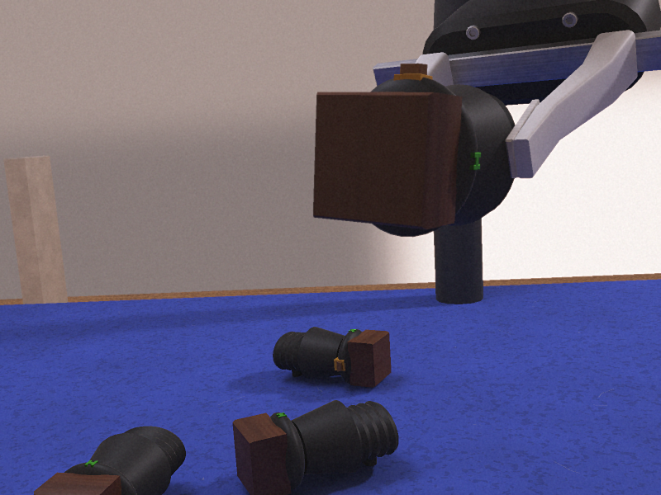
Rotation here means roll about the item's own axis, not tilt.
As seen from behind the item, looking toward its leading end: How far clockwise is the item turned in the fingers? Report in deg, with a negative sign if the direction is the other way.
-5
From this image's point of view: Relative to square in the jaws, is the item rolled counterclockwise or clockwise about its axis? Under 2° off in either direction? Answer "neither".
clockwise
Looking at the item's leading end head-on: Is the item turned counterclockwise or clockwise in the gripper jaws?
clockwise
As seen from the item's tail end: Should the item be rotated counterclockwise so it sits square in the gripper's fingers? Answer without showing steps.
no
